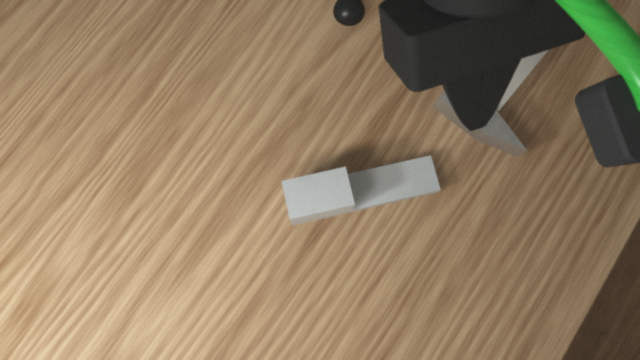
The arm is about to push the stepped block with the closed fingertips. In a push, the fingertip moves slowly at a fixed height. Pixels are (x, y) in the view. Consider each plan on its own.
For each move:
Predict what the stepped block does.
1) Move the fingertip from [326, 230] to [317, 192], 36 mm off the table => It slides, and turns clockwise by about 20° (seen from above).
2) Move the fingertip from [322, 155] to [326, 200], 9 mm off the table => It slides, and turns counterclockwise by about 15° (seen from above).
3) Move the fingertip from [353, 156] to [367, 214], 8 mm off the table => It slides, and turns clockwise by about 40° (seen from above).
